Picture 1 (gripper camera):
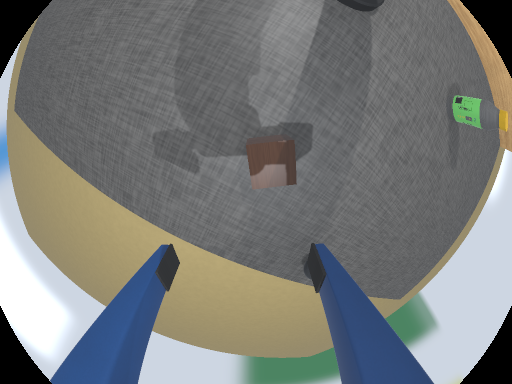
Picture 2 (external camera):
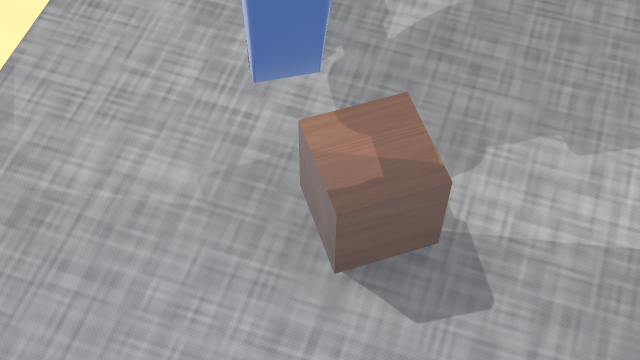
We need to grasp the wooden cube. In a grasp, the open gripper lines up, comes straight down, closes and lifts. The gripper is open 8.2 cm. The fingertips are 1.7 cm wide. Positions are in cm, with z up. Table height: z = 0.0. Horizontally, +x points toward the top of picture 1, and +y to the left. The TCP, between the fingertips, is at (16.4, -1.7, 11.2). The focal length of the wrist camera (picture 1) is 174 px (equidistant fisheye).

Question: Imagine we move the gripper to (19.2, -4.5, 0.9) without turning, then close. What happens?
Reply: It's held firmly, and lifts cleanly.

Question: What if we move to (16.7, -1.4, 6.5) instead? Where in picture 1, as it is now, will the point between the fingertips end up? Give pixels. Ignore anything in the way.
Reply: (240, 209)

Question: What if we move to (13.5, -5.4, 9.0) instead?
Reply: (290, 260)

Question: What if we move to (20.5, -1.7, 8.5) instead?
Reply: (241, 174)

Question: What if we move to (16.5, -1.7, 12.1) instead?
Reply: (239, 267)

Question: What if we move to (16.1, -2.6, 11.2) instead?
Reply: (256, 259)

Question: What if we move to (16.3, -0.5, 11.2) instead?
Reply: (220, 257)

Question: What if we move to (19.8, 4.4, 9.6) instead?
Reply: (146, 192)
